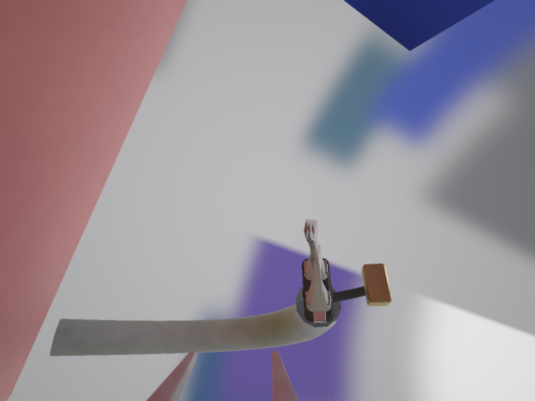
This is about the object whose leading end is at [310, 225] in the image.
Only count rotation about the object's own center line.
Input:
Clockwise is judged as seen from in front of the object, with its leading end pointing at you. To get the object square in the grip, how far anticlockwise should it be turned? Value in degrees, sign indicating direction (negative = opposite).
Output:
+13
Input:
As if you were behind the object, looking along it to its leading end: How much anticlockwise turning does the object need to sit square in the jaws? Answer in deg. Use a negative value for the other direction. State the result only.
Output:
-13
